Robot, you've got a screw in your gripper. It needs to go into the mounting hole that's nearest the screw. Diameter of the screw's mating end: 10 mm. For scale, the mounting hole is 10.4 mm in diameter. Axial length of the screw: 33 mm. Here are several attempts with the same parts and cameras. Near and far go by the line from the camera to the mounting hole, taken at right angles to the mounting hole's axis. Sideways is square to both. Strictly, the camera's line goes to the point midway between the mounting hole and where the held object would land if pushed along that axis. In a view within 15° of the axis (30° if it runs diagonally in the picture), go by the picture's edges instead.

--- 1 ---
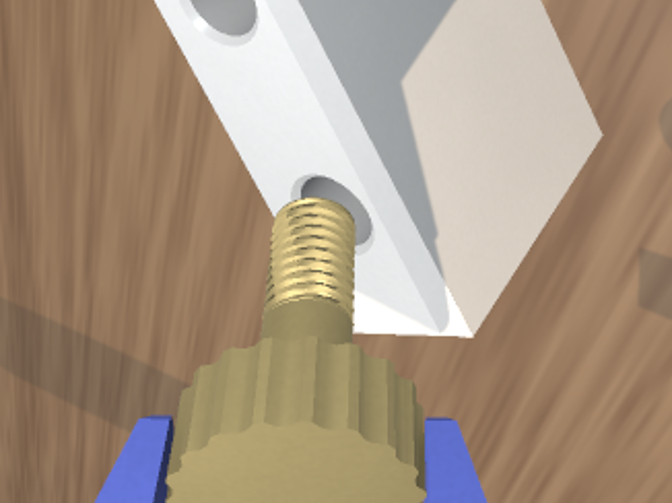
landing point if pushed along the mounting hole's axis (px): (332, 205)

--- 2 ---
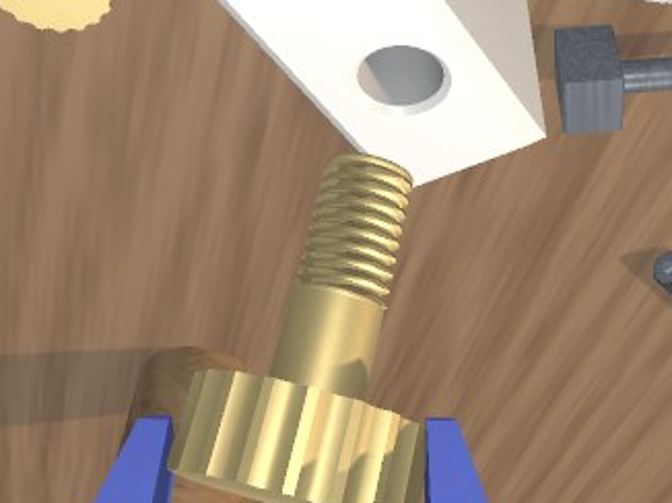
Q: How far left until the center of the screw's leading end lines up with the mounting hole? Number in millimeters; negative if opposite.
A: -3.3
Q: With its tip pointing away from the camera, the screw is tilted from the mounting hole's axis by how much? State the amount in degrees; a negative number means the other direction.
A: -19
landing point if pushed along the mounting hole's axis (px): (372, 84)

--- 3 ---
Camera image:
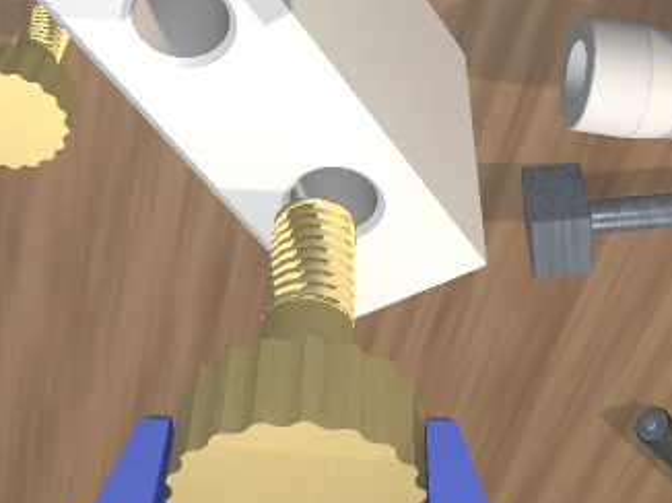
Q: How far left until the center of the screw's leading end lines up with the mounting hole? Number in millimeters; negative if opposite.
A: -2.1
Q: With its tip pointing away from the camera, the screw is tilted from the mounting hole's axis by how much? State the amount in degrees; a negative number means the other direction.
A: -1
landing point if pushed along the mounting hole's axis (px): (314, 222)

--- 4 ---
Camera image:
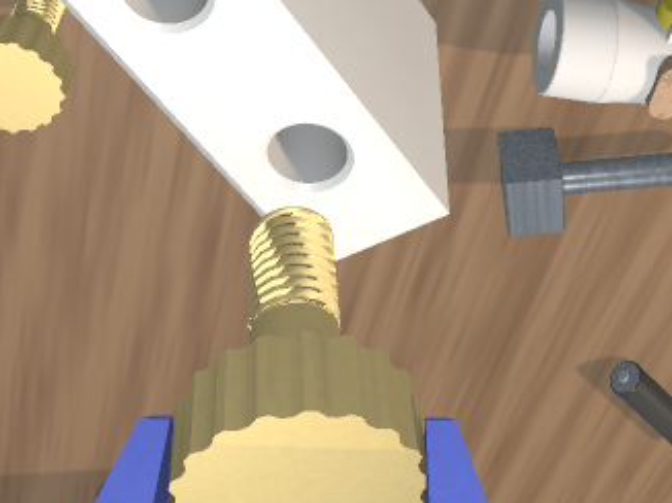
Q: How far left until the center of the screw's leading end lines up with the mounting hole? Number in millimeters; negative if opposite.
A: -1.1
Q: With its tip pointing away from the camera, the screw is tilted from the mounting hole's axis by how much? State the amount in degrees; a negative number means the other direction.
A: +4
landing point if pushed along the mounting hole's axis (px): (298, 164)

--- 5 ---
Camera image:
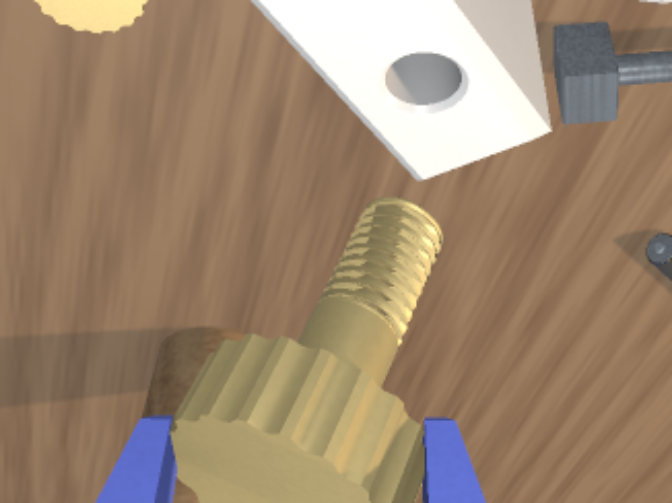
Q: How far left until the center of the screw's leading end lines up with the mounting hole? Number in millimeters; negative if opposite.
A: -2.9
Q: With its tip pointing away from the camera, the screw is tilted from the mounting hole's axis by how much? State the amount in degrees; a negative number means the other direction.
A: +4
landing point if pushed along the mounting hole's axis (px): (401, 72)

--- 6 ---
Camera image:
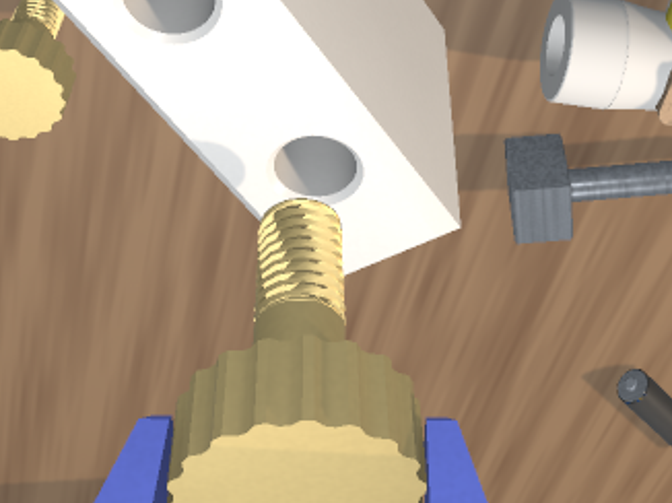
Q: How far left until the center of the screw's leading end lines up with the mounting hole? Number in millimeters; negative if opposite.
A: -1.3
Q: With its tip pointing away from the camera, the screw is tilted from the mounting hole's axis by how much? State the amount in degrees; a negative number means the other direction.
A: +1
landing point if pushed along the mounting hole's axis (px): (304, 175)

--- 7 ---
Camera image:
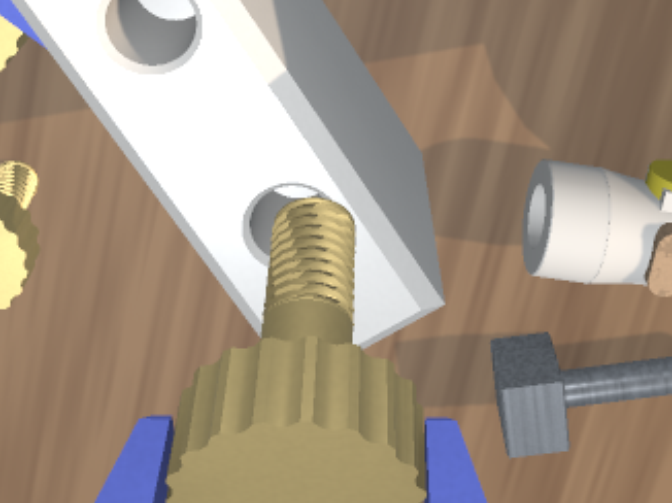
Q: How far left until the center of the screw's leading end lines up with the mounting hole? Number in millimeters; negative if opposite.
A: +2.6
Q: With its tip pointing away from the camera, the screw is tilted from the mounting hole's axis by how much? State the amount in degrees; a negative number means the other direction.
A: -18
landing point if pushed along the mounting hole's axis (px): (315, 215)

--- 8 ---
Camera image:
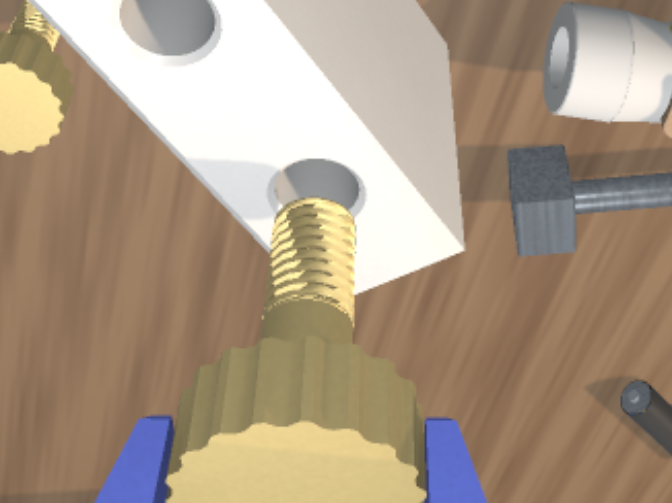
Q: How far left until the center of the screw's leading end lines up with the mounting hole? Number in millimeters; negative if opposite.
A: 0.0
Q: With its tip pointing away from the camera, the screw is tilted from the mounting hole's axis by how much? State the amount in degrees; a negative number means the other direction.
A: 0
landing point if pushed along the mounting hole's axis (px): (316, 194)
